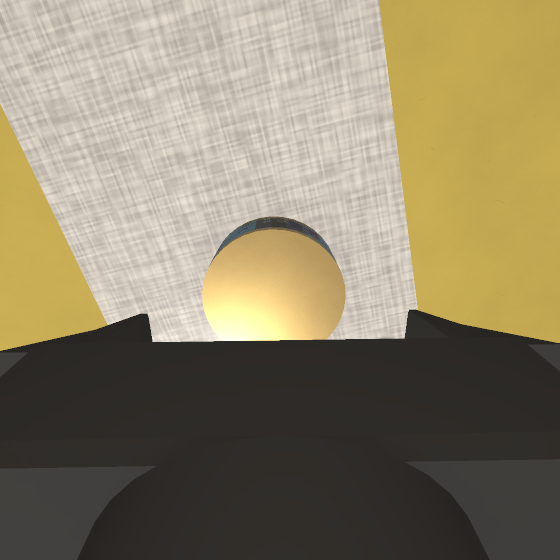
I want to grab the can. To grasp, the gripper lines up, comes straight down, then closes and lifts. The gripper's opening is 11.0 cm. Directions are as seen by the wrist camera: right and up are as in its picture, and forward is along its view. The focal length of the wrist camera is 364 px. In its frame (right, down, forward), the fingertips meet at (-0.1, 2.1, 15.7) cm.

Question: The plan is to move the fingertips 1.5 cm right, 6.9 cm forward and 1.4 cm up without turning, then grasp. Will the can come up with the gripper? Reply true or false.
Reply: false
